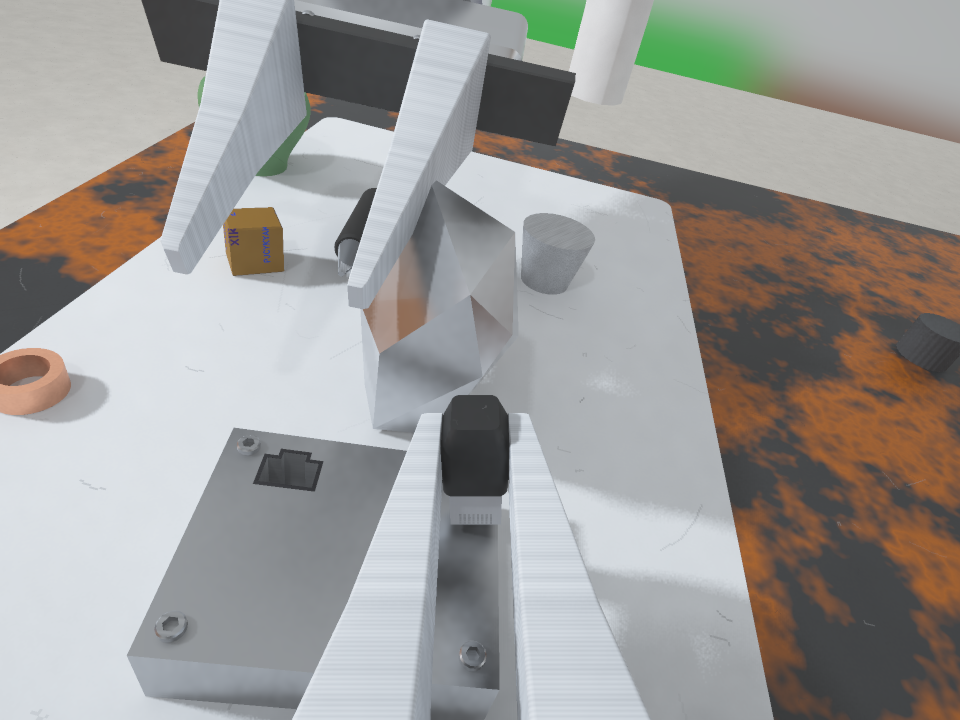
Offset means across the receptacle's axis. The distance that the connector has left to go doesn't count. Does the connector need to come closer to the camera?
No.

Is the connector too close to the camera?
Yes.

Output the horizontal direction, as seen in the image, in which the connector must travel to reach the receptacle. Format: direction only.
left

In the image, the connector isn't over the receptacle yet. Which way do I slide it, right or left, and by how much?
Left, 45 mm

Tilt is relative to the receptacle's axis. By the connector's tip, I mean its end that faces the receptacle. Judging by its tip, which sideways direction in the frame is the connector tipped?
Right

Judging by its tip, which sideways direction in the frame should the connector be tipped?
Left

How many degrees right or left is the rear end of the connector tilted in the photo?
10.6° left.
